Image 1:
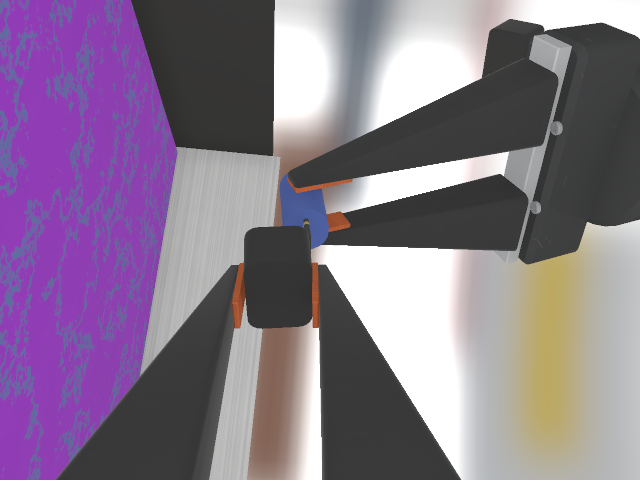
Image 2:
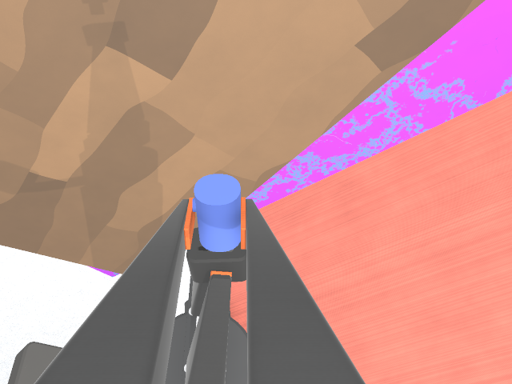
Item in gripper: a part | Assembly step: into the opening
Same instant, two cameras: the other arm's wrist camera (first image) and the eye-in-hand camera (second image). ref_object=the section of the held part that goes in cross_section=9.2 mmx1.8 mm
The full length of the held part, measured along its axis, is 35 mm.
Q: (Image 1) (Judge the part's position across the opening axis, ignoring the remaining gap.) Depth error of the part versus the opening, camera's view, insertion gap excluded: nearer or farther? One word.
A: farther
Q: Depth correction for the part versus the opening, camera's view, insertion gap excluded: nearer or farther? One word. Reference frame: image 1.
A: nearer
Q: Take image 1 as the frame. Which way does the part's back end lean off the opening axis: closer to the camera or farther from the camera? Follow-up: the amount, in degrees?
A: farther, 3 degrees
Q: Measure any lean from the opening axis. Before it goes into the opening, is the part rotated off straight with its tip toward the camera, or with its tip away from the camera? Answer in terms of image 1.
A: It's rotated with its tip toward the camera.
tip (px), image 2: (221, 250)
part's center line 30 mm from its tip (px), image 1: (301, 195)
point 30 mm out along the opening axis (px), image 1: (281, 191)
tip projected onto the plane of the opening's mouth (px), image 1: (310, 263)
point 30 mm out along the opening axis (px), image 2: (200, 199)
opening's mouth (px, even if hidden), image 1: (285, 249)
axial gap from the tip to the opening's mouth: 8.0 mm
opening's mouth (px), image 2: (209, 247)
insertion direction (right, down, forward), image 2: [0.05, 0.68, 0.73]
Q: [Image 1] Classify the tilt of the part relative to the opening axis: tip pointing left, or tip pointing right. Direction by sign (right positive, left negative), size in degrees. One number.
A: 1
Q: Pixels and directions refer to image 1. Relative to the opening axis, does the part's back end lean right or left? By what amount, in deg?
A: left, 1 degree
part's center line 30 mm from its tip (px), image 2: (217, 198)
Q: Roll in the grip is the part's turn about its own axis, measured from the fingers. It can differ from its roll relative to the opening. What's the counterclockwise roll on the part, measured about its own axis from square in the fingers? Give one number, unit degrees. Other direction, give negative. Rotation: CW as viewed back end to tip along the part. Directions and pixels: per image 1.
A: 0
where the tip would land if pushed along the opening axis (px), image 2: (223, 261)
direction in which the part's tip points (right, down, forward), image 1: [0.09, 0.59, -0.80]
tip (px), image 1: (308, 246)
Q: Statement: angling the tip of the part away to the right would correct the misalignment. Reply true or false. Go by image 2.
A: true
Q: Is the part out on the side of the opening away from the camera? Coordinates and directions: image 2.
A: No
